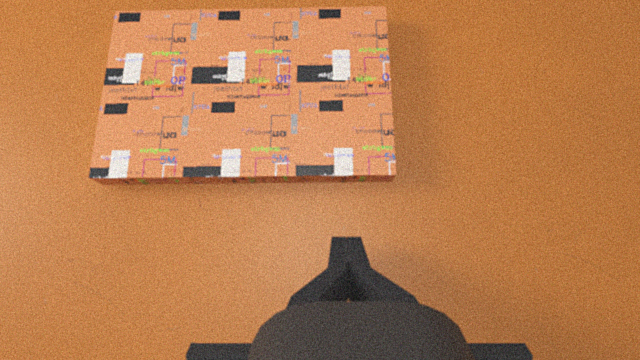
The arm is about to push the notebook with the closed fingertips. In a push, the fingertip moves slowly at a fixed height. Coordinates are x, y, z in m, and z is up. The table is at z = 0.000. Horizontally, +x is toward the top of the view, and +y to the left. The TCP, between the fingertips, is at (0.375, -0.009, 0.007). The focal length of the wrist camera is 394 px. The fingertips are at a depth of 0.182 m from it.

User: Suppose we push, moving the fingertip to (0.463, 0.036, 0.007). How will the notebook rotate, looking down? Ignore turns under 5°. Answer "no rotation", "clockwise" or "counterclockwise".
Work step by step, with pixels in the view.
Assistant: The push goes from (346, 254) to (256, 84).
In the view, it goes mostly up.
The center of mass is at (248, 93).
The push's line passes right of the center of mass.
Pushing up, right of the center of mass, turns it counterclockwise.
Answer: counterclockwise
